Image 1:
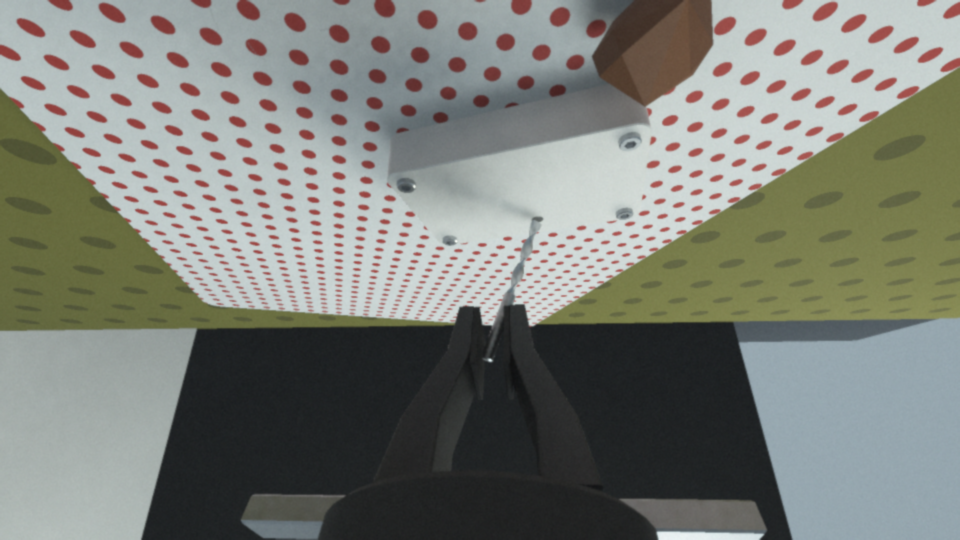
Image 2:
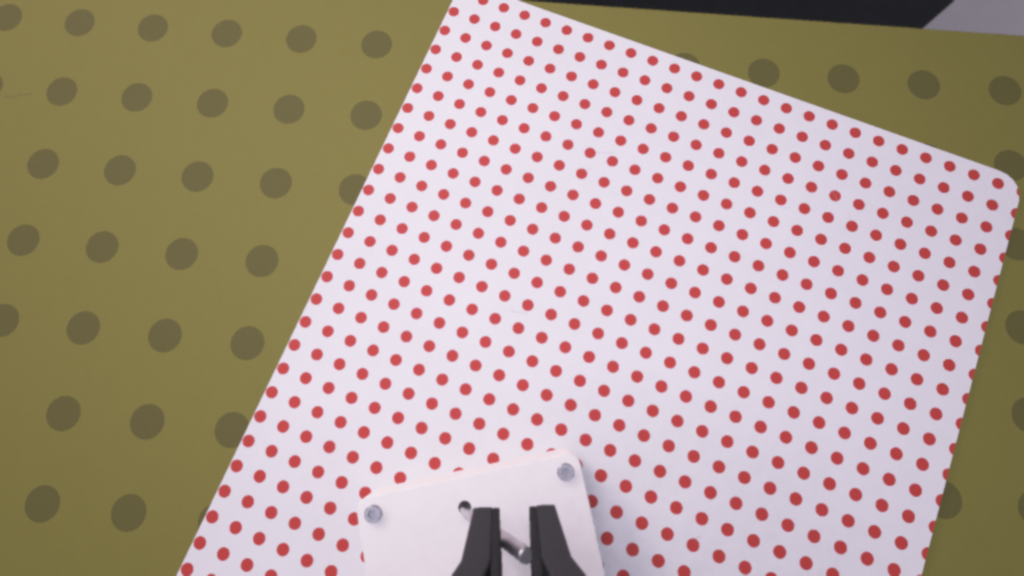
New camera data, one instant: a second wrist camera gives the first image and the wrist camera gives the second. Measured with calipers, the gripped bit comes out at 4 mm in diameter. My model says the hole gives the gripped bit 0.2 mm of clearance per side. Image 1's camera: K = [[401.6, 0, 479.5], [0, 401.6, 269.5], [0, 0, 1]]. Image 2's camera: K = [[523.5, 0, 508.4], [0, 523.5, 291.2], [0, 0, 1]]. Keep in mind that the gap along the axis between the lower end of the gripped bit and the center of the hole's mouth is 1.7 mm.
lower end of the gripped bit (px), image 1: [536, 222]
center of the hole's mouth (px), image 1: [537, 219]
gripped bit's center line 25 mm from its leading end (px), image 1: [514, 284]
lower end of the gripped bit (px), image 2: [465, 511]
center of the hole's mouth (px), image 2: [464, 507]
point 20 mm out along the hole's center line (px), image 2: [457, 523]
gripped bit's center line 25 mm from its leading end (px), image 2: [490, 529]
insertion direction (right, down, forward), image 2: [0.02, 0.17, 0.98]
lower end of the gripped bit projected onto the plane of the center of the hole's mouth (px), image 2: [465, 510]
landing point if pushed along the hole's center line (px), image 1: [536, 218]
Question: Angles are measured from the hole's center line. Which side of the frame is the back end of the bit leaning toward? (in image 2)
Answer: Right
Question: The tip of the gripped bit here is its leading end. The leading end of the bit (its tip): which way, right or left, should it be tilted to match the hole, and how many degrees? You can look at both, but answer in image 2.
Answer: Right, 21.9°
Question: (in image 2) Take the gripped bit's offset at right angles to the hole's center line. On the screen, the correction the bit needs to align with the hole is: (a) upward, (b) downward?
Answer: (a) upward
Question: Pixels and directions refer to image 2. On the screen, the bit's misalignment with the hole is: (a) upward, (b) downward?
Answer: (b) downward
